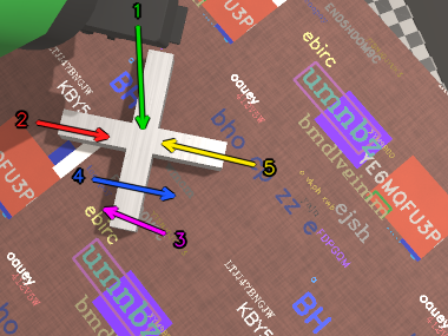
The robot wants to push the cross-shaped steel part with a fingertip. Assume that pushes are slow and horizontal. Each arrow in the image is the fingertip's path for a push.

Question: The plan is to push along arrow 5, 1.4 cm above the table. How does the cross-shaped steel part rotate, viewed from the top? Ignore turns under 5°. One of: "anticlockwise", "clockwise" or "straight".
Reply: straight
